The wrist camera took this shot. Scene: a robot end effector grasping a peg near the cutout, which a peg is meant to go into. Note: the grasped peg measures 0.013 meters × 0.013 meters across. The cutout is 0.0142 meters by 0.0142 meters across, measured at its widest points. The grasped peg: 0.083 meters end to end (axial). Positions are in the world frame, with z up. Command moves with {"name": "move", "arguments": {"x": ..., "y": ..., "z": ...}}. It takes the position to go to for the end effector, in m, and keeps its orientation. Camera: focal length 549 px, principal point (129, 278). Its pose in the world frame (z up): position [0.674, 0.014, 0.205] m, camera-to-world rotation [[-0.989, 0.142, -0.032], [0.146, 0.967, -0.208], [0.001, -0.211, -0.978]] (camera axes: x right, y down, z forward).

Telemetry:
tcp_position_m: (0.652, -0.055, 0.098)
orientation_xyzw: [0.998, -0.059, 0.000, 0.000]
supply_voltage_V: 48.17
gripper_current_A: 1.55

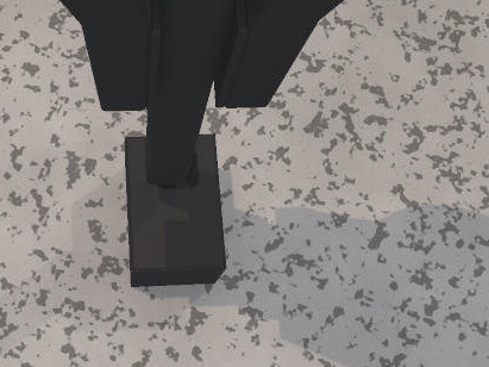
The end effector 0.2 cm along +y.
{"name": "move", "arguments": {"x": 0.652, "y": -0.053, "z": 0.098}}

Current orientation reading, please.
[0.998, -0.059, 0.000, 0.000]

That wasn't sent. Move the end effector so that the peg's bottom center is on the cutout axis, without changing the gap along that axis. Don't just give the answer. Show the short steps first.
Now at (0.652, -0.055, 0.098)
Move by (-0.005, -0.003, 0.000)
x: 0.652 - 0.005 = 0.647
y: -0.055 - 0.003 = -0.058
z: 0.098 + 0.000 = 0.098
So: {"name": "move", "arguments": {"x": 0.647, "y": -0.058, "z": 0.098}}
